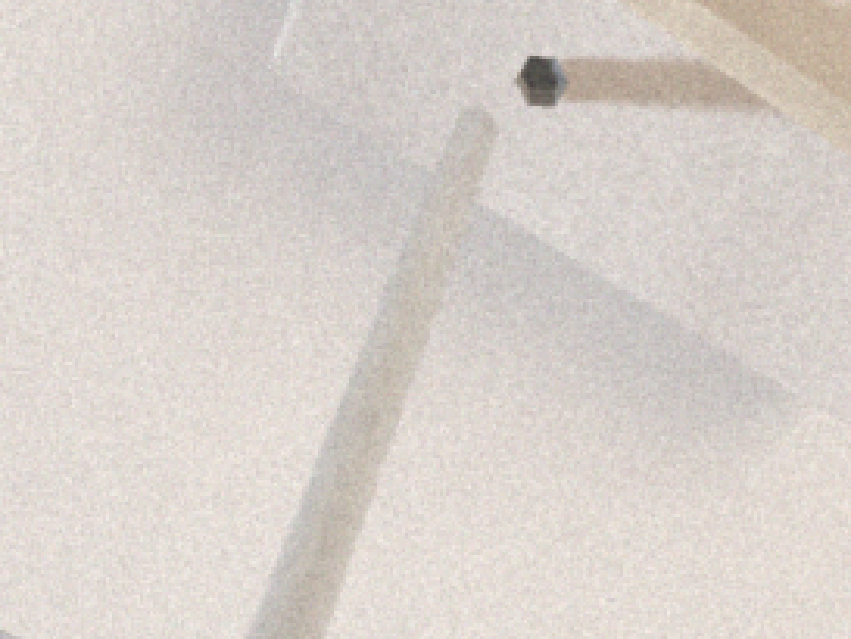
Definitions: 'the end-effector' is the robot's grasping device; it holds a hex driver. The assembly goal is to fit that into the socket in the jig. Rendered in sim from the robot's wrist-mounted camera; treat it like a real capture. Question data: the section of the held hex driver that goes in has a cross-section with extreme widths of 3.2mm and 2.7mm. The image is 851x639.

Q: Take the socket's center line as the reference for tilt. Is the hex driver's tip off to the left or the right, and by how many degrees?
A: The right, 6°

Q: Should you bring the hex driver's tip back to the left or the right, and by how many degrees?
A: The left, 6°

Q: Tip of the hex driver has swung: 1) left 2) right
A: 2

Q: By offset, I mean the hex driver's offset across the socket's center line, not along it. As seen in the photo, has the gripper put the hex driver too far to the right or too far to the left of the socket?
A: It has put it too far to the left.

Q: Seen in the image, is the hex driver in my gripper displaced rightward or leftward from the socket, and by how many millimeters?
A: Leftward, 4.4 mm

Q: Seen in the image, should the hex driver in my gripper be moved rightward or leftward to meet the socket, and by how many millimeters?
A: Rightward, 4.4 mm
